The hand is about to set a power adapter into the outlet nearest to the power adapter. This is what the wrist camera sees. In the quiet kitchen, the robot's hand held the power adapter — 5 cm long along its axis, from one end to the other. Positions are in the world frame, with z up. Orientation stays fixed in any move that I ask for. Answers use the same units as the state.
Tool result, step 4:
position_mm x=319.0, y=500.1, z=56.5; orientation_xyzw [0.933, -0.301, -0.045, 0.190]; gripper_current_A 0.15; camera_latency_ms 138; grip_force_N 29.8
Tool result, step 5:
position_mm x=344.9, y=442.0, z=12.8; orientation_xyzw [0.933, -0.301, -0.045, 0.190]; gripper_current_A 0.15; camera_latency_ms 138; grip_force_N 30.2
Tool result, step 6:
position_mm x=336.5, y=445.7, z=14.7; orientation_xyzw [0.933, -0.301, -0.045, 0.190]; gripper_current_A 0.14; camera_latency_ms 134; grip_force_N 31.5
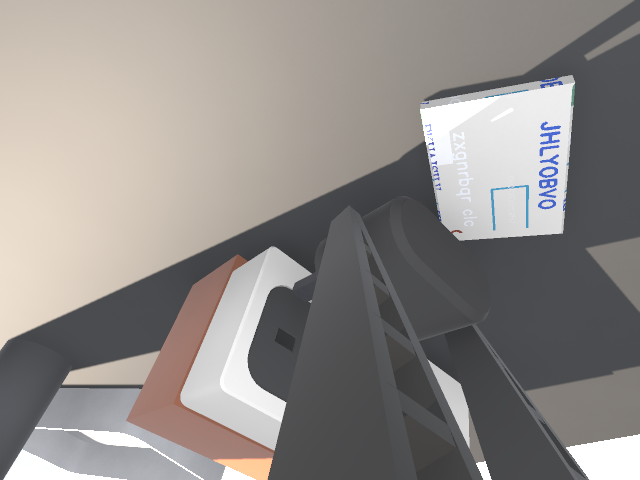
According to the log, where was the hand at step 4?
x=319.0, y=500.1, z=56.5
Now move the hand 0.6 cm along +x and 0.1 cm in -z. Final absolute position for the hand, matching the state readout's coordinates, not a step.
x=342.5, y=445.7, z=13.7
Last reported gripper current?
0.14 A
